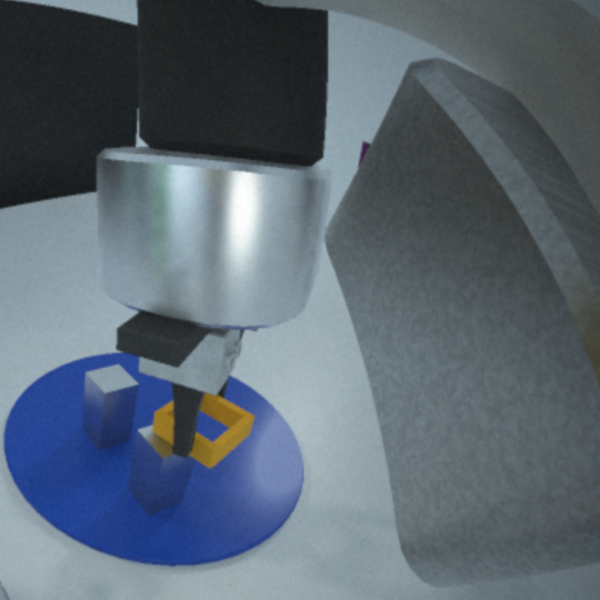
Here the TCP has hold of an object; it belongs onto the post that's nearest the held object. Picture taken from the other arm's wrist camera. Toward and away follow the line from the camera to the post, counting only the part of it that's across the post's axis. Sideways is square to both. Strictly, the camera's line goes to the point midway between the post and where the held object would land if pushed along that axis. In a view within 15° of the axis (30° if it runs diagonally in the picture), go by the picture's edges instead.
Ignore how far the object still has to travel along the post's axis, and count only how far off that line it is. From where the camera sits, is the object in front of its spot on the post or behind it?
behind
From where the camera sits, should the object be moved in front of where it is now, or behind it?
in front
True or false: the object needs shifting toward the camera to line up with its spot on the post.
True
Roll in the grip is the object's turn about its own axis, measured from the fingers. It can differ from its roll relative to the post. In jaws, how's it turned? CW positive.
+15°
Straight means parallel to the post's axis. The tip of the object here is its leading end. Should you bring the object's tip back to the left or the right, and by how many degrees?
The left, 3°
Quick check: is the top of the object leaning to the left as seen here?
Yes.
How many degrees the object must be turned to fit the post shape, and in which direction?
15° clockwise
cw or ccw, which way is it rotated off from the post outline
ccw
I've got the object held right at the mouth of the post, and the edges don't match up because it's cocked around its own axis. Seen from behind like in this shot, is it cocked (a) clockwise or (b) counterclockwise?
b
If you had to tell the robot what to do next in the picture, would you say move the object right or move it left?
I'd say move it left.
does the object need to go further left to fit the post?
yes
